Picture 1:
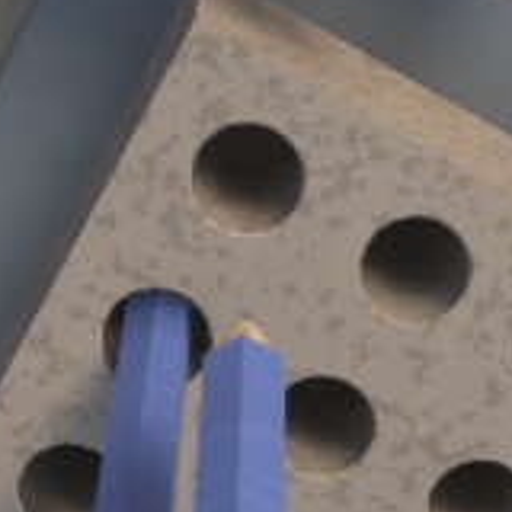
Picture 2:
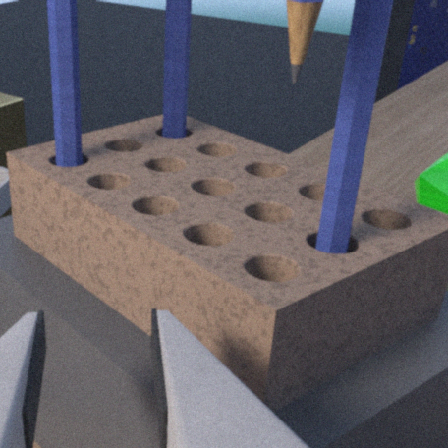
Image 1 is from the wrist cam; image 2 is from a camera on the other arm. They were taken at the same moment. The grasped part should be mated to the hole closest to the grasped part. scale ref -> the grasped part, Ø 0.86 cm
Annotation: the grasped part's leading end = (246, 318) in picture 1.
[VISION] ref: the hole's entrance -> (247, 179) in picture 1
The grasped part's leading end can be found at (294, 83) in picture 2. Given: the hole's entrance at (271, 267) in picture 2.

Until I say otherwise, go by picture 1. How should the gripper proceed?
It's lined up and straight, so guide it straight in.
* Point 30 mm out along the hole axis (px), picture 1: (244, 261)
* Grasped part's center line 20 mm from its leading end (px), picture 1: (244, 391)
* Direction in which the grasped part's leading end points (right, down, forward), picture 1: [-0.02, -0.46, 0.89]
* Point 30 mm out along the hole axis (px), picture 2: (286, 147)
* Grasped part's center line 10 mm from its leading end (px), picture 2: (300, 33)
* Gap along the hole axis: 43.5 mm
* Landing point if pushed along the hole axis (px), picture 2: (272, 264)
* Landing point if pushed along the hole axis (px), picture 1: (249, 192)
